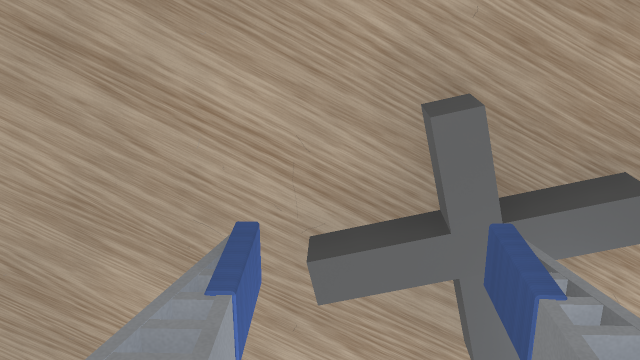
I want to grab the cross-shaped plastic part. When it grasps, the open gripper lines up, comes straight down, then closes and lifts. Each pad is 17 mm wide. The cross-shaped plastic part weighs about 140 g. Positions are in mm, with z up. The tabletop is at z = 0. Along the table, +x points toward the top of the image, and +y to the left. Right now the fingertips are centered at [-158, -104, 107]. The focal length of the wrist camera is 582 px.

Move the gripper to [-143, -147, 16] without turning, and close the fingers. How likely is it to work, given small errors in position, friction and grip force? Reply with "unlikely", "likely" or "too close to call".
likely

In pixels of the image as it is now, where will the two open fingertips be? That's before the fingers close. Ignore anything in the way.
[388, 128] and [539, 129]

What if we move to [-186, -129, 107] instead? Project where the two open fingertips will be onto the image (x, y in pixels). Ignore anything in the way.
[346, 341] and [561, 344]

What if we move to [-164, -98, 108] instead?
[239, 271] and [461, 274]
